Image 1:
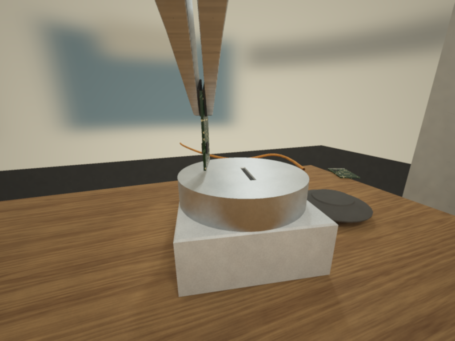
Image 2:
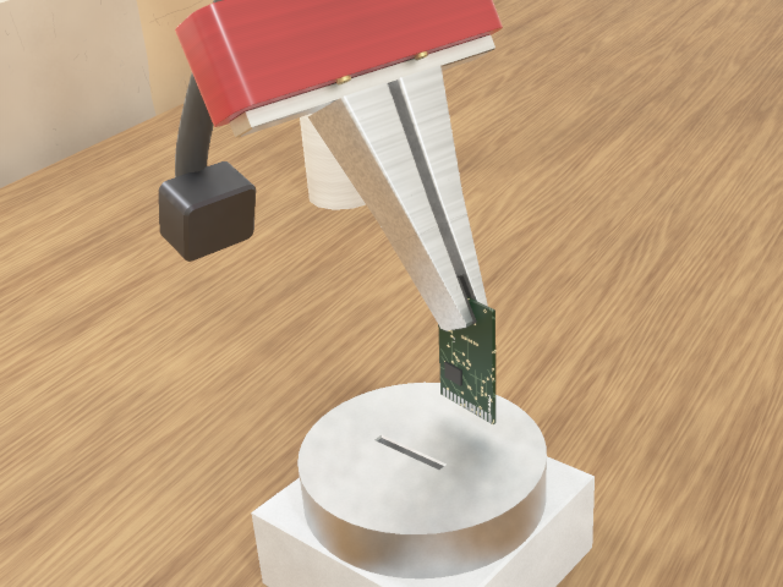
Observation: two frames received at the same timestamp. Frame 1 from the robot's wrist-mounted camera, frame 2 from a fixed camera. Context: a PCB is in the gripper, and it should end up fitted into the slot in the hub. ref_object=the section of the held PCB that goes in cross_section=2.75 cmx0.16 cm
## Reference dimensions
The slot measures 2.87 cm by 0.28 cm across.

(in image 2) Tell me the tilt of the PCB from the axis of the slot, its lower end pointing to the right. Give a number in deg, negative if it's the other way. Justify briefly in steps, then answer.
Lower end at [467, 408]
30 mm back along its center line: [466, 338]
If it were straight, that would be at [465, 338]
The difference has a component of 1.1 px to the right
At about 2.84 px/mm, that's 1.1 / 2.84 = 0.4 mm
Its top leans asin(0.4 / 30) = 1° that way, so its lower end points to the left
So: -1

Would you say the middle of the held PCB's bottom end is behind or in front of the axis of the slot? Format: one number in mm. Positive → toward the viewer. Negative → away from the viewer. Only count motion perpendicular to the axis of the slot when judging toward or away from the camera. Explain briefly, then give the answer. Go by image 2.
Image 2: lower end at [467, 408], slot at [409, 451]
Image 1: lower end at [207, 165], slot at [247, 173]
Let g be the gap along the axis, d the offset away from image 2's camera, and s the offset to the right in image 2
s ≈ 21.7 mm
In image 2 it looks 14.2 mm out along the axis: 0.8 g + 0.6 d - 0.02 s = 14.2
In image 1 it looks 4.7 mm out along the axis: 0.95 g - 0.25 d + 0.17 s = 4.7
Solving: g = 5.5 mm, d = 17.0 mm
So: -17.0

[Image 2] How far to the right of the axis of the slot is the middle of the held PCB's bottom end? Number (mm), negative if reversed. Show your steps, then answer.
Lower end at [467, 408], slot at [409, 451]
Gap along the axis ≈ 5.4 mm
Pushed straight in, it lands at [468, 421]
Its miss has a component of 60.0 px to the right
Scale that way ≈ 2.77 px/mm
Offset = 60.0 / 2.77 = 21.7 mm
So: +21.7

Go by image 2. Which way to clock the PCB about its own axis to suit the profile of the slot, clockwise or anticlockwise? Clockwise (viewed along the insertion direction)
anticlockwise
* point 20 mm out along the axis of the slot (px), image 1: [247, 144]
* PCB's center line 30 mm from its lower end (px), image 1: [204, 120]
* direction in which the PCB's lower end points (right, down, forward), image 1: [0.02, 0.96, 0.28]
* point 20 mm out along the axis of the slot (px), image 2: [406, 405]
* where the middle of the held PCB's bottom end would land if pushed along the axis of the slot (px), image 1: [207, 172]

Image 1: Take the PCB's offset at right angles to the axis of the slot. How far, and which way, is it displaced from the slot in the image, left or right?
27.6 mm left

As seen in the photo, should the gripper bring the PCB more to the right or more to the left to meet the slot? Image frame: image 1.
It should bring it more to the right.
